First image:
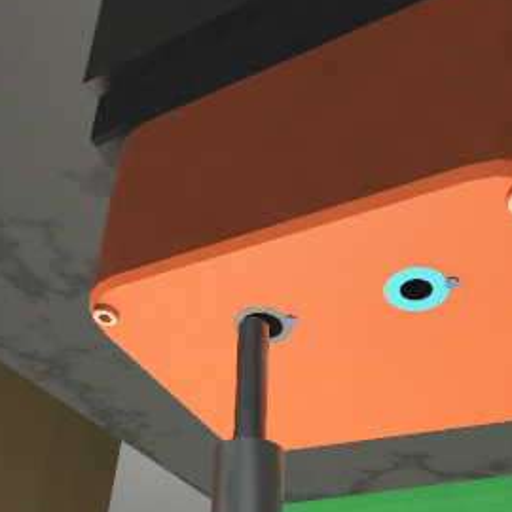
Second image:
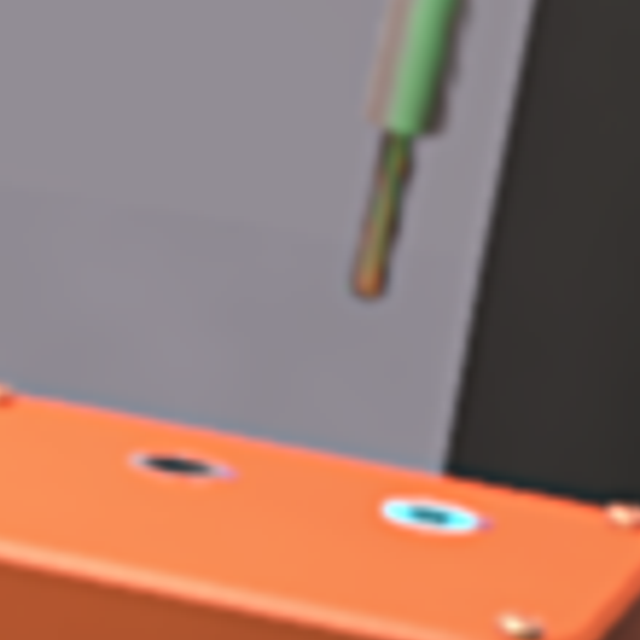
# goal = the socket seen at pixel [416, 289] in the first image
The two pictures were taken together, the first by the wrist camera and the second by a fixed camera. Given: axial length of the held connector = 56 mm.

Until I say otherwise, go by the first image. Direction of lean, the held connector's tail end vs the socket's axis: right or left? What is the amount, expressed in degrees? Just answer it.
right, 5°
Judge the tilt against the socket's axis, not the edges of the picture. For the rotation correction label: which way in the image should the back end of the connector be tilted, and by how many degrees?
Left, 5°
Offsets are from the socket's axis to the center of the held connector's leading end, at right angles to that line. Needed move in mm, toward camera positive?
-11.9 mm
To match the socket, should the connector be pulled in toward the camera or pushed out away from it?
Pushed out
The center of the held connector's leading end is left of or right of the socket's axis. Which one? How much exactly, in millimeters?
left, 21.4 mm
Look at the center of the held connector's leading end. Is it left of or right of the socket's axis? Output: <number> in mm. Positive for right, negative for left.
-21.4
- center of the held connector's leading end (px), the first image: (253, 323)
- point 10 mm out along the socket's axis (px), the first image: (411, 349)
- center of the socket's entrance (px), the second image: (430, 516)
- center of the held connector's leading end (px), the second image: (365, 295)
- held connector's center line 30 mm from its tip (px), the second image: (431, 7)
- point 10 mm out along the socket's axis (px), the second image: (446, 416)
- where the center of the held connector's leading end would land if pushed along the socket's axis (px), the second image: (342, 451)
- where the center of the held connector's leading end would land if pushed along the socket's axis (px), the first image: (269, 217)
